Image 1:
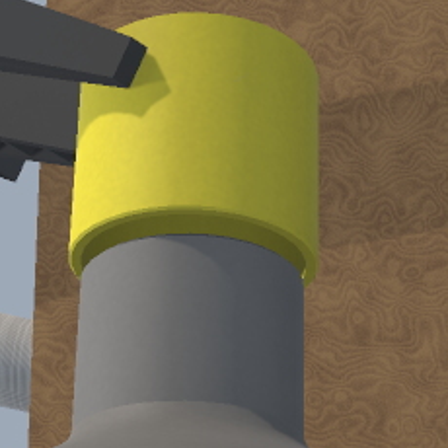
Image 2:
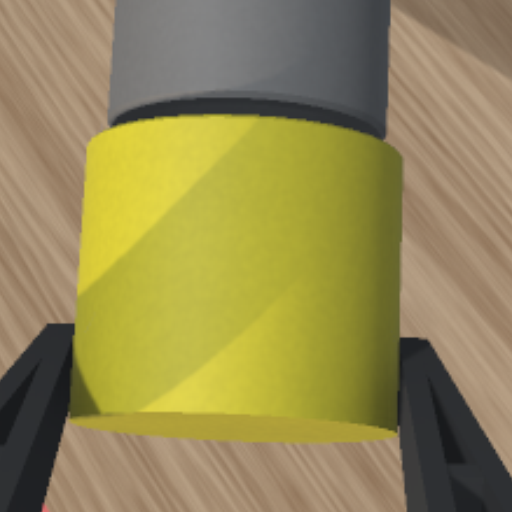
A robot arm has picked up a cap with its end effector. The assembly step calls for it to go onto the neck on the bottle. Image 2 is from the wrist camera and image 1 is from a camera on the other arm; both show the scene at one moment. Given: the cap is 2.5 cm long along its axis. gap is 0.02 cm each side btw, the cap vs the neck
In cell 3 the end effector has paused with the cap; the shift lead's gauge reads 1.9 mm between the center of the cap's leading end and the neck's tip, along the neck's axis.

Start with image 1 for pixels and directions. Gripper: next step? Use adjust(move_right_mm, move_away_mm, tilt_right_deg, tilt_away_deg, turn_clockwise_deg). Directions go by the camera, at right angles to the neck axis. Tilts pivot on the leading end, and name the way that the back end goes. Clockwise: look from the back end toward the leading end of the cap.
adjust(-0.1, 0.1, 0, 0, 0)
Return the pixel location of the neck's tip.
[192, 282]
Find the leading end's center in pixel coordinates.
[193, 267]
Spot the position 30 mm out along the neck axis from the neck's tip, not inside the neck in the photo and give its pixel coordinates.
[198, 64]
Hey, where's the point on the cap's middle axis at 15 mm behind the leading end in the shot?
[197, 155]
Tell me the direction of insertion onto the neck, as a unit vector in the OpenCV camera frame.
[-0.02, 0.92, -0.38]
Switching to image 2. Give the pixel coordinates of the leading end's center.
[245, 154]
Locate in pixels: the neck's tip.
[246, 134]
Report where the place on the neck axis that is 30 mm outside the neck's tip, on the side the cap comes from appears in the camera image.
[230, 461]
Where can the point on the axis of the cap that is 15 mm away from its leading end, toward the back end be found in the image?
[238, 315]
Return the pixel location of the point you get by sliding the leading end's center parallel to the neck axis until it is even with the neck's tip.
[246, 134]
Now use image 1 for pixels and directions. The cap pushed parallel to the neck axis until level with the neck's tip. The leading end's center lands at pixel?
[193, 281]
